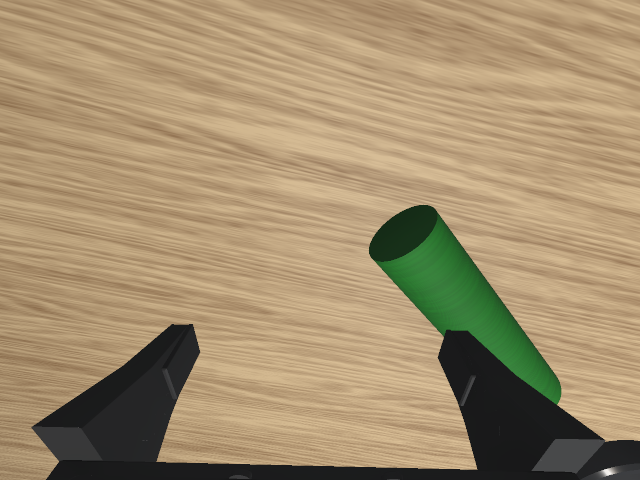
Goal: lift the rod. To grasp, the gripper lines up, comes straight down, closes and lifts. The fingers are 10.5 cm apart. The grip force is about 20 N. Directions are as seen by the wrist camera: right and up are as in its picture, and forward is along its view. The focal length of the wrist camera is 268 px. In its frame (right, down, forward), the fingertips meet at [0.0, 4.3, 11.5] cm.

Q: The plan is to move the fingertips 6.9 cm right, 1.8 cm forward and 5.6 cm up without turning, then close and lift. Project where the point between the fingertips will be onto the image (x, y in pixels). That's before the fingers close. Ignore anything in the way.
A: [457, 215]

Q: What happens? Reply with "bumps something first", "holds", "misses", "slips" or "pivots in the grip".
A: slips
